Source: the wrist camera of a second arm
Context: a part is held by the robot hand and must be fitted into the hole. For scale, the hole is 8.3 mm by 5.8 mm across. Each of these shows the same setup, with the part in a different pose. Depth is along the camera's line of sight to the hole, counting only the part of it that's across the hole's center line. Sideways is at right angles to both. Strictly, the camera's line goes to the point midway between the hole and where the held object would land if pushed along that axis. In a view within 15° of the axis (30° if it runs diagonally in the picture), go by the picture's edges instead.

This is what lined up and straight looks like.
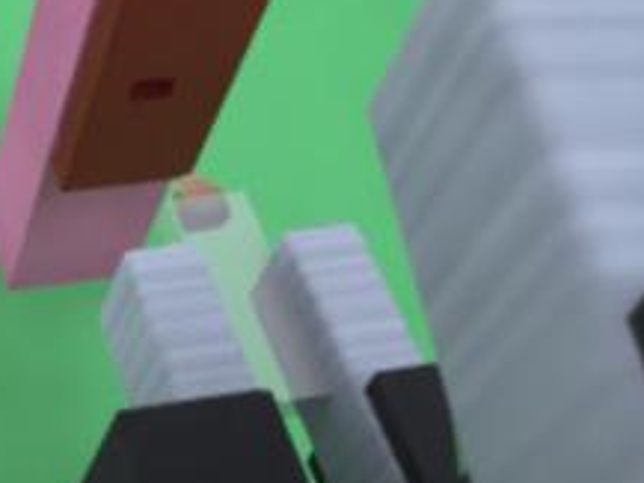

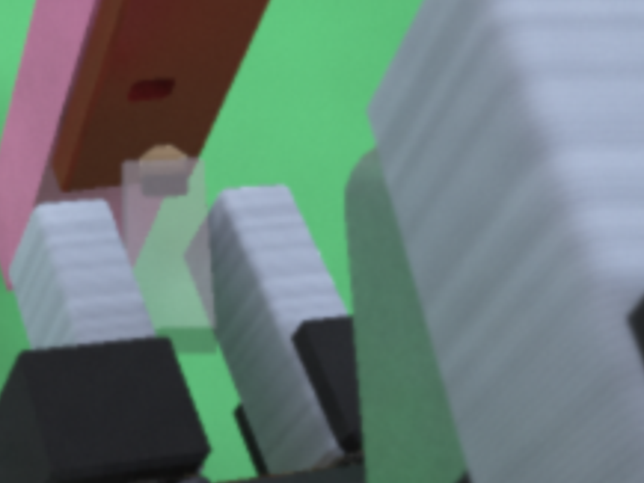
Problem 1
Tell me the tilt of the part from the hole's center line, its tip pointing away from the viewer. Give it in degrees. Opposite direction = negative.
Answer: +17

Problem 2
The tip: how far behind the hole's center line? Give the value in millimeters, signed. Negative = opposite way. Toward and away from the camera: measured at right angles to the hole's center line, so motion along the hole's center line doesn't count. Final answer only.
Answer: +4.5

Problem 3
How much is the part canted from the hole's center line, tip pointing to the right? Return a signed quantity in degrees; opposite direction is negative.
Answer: +13
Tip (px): (163, 150)
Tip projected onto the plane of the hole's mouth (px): (145, 107)

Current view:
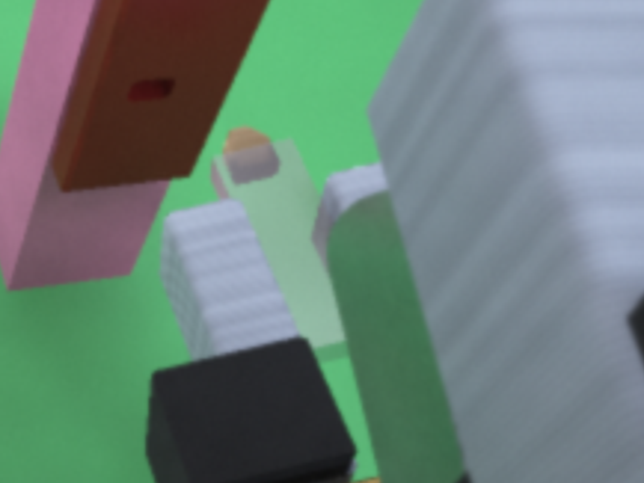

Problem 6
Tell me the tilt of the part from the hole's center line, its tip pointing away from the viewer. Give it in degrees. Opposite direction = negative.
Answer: 0

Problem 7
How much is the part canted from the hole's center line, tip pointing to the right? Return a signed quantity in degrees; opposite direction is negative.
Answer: 0
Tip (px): (237, 131)
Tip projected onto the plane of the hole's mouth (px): (212, 75)

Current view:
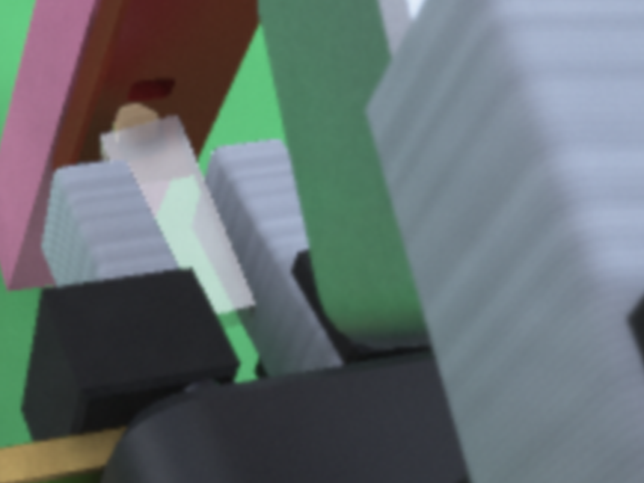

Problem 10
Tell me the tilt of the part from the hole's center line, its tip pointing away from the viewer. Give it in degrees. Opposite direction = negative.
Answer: -2

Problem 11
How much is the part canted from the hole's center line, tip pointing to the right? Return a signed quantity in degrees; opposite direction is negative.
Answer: +1
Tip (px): (129, 108)
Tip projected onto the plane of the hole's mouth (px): (123, 95)
